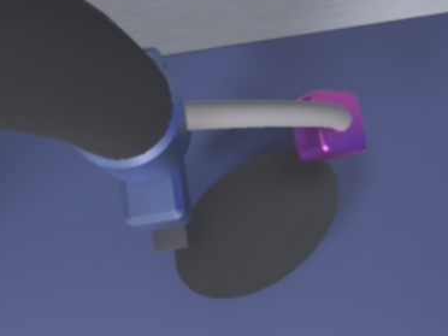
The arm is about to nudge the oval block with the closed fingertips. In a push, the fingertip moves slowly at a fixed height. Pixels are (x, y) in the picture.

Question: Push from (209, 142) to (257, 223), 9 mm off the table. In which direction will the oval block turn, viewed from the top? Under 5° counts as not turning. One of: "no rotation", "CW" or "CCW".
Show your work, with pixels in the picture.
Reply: In the picture, it goes mostly down.
The center of mass is at (257, 224).
The push's line passes through the center of mass.
Pushing down, through the center of mass, slides it with almost no turn.
Answer: no rotation
